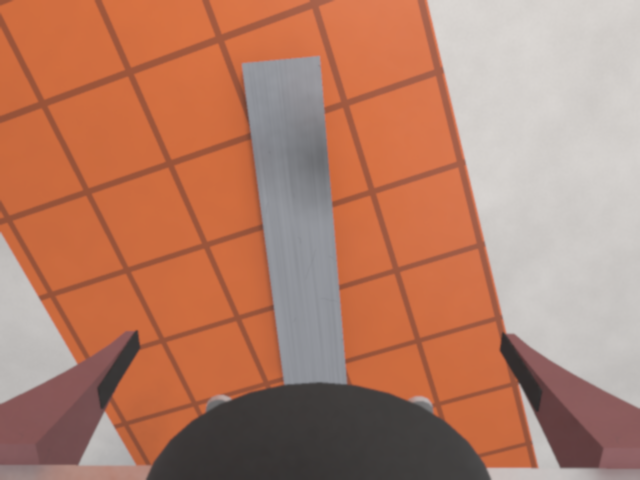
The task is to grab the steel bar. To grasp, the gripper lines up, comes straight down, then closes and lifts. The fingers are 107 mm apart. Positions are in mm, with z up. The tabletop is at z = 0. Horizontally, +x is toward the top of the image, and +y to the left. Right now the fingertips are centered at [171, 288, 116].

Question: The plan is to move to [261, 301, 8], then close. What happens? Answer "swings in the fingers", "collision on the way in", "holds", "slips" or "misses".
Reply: misses
